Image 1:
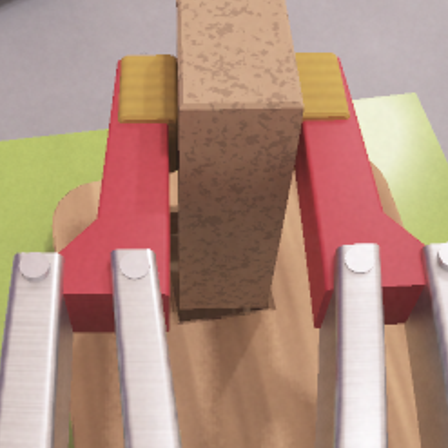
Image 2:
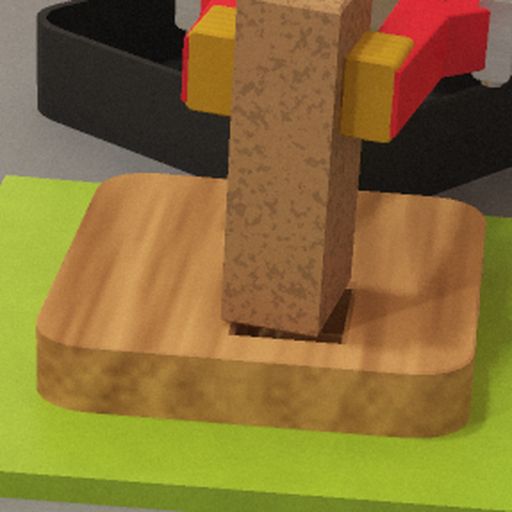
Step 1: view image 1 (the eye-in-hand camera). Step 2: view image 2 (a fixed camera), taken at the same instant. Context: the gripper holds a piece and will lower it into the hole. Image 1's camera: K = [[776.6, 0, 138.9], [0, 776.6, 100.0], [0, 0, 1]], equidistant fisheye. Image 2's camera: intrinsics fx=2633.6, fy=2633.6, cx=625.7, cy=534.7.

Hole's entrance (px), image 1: (213, 257)
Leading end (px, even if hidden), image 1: (220, 256)
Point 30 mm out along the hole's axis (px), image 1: (222, 187)
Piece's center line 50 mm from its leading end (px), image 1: (231, 117)
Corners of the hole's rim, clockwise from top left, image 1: (159, 211), (243, 200), (270, 306), (179, 320)
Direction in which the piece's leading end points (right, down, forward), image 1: [0.04, 0.68, 0.73]
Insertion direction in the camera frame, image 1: [0.01, 0.65, 0.76]
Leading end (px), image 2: (286, 302)
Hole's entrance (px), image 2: (294, 307)
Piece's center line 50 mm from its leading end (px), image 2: (301, 71)
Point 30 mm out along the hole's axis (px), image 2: (300, 170)
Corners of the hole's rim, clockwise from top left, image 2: (250, 275), (352, 284), (340, 341), (234, 332)
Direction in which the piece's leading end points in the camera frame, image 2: [-0.12, 0.86, 0.50]
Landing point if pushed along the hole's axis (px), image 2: (286, 306)
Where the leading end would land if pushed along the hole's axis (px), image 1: (220, 258)

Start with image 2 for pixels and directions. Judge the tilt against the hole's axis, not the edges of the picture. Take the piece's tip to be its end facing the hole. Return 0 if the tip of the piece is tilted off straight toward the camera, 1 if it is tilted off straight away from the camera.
1

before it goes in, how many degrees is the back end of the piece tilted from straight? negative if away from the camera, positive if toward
+2°

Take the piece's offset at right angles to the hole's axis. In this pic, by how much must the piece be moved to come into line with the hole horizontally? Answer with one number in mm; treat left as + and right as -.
-1.6 mm

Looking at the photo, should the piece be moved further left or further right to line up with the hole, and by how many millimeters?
Further right, 1.6 mm

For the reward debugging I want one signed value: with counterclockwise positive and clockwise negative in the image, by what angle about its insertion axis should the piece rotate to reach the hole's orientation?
9°

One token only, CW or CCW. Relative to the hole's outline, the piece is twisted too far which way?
CW

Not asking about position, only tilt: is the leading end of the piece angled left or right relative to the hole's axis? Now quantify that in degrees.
Left, 1°

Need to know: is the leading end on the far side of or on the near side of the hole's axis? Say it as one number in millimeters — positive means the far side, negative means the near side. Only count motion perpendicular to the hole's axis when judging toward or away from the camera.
0.7

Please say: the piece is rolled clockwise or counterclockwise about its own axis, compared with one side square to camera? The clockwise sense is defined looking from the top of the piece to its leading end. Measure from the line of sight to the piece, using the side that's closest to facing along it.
Clockwise
